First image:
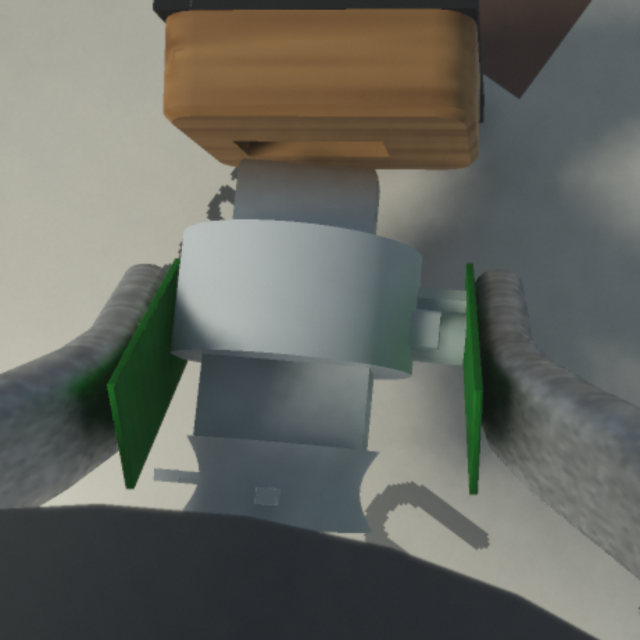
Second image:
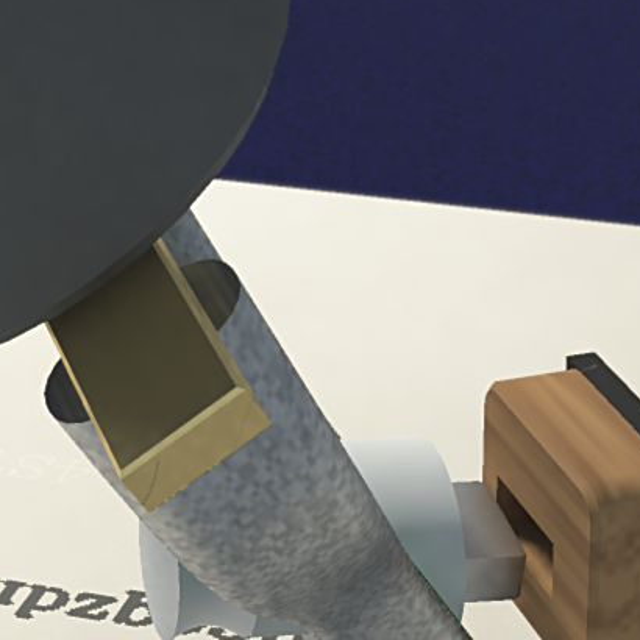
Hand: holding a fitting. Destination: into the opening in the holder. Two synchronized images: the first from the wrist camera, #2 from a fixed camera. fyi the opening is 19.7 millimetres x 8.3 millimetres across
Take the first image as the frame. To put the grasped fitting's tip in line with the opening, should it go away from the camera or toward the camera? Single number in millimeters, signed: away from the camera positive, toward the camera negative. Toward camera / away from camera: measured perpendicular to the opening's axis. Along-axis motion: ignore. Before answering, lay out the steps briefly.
The first image: leading end at (311, 171), opening at (313, 149)
The second image: leading end at (502, 539), opening at (523, 535)
Let g be the gap along the axis, d the offset away from the first image's camera, and s the offset to the right in the first image
s ≈ -0.1 mm
In the first image it looks 2.9 mm out along the axis: 0.97 g + 0.23 d = 2.9
In the second image it looks 0.0 mm across the axis (down is positive): 0.73 d + 0.69 s = 0.0
Solving: g = 3.0 mm, d = 0.1 mm
=> -0.1
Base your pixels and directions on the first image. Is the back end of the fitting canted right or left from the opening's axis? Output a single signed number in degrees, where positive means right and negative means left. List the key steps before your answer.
Leading end at (311, 171)
30 mm back along its center line: (289, 393)
If it were straight, that would be at (305, 395)
The difference has a component of 16.5 px left
At about 7.65 px/mm, that's 16.5 / 7.65 = 2.2 mm
Its back end leans asin(2.2 / 30) = 4° that way, so its leading end points right
=> -4
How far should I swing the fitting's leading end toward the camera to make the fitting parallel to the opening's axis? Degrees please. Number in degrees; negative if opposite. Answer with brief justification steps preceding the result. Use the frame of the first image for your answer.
If it were straight, the fitting would be seen about 78° from end-on
It's seen about 73° from end-on
Its back end leans 78 - 73 = 5° toward the camera, so its leading end points away from the camera
=> 5
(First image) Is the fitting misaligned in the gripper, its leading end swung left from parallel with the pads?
No
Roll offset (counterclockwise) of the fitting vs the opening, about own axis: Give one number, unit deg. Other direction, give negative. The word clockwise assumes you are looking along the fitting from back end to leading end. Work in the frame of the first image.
-4
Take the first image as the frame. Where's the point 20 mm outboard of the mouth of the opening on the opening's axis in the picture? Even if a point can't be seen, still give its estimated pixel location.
(309, 297)
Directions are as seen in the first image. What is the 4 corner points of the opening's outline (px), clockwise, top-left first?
(232, 141), (382, 141), (389, 156), (248, 155)
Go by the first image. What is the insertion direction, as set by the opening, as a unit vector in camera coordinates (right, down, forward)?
[0.02, -1.00, 0.03]
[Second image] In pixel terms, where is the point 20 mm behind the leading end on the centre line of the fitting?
(358, 546)
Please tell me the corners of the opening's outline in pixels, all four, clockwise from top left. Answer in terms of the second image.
(497, 474), (553, 544), (551, 599), (495, 527)
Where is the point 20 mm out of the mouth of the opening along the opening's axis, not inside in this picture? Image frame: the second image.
(381, 559)
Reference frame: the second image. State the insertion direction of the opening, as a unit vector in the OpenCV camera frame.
[0.96, -0.13, 0.25]
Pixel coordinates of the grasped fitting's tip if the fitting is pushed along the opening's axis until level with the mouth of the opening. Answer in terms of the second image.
(523, 535)
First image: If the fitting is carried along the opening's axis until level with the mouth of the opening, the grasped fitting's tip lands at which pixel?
(312, 149)
